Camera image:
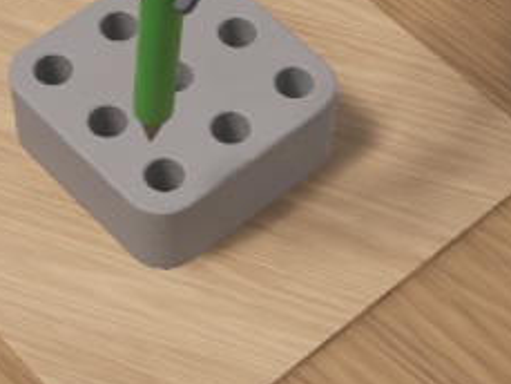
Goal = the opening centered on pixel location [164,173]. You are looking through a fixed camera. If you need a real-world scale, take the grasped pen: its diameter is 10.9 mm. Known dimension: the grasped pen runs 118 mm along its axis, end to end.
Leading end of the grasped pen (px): (150, 140)
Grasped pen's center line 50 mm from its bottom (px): (160, 29)
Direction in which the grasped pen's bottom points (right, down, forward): [-0.11, 0.50, 0.86]
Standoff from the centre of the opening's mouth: 29.9 mm
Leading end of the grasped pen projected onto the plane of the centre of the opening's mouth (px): (153, 202)
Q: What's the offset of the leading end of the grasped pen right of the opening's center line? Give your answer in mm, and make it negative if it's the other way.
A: -3.6
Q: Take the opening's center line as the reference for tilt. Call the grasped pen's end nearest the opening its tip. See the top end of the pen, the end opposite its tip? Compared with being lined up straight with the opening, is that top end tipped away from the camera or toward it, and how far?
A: Toward the camera, 3 degrees.
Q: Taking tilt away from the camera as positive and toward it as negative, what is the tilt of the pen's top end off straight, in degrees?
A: -3°
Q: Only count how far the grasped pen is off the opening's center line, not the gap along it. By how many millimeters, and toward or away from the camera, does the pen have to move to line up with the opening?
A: 9.9 mm away from the camera.
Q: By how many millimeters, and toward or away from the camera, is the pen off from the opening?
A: 9.9 mm toward the camera.
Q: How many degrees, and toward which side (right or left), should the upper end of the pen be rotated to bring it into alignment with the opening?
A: 4° to the left
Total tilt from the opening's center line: 5°
